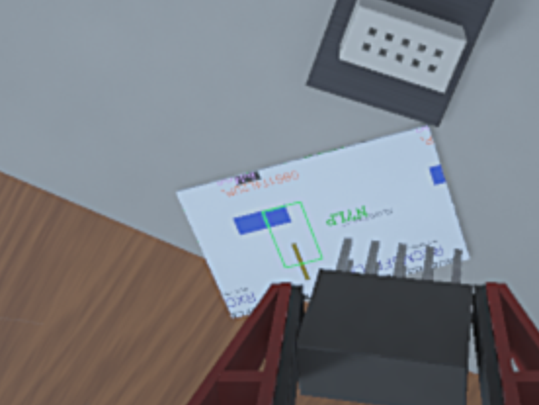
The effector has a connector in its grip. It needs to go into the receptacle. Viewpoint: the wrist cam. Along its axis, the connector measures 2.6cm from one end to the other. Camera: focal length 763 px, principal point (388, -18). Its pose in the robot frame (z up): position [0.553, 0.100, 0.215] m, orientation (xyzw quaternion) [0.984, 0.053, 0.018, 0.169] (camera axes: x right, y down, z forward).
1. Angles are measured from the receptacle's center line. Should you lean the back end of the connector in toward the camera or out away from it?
toward
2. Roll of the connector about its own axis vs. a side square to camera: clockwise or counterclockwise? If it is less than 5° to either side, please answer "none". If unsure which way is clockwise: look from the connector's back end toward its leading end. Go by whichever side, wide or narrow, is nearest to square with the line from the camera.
Counterclockwise
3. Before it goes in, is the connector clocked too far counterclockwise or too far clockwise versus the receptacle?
counterclockwise
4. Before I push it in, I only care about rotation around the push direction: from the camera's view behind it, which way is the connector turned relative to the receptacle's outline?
Counterclockwise
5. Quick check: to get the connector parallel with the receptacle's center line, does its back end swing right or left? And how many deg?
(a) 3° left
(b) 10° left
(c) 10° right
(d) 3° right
c
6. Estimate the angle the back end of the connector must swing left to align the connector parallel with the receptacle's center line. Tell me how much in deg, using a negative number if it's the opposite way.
-10
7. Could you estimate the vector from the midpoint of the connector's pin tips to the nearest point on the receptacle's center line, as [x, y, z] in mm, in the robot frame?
[2.7, 2.8, 0.0]
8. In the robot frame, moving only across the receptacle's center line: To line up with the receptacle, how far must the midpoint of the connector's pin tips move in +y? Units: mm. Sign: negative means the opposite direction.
3
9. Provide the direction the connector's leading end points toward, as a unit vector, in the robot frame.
[0.15, 0.10, -0.98]
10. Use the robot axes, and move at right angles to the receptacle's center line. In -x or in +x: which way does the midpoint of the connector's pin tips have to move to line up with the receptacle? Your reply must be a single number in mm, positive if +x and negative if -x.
3
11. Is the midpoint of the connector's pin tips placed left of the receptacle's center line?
Yes
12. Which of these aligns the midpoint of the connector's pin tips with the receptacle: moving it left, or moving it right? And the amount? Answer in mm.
Right, 3 mm
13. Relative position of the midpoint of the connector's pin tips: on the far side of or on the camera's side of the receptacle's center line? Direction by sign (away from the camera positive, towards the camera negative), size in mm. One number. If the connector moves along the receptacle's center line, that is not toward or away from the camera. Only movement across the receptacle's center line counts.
2
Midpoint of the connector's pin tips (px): (402, 257)
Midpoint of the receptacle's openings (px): (402, 50)
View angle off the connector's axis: 44°
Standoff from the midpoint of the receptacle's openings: 85 mm
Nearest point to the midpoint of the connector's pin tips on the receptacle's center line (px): (419, 245)
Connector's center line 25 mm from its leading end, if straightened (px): (408, 366)
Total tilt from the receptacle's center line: 10°
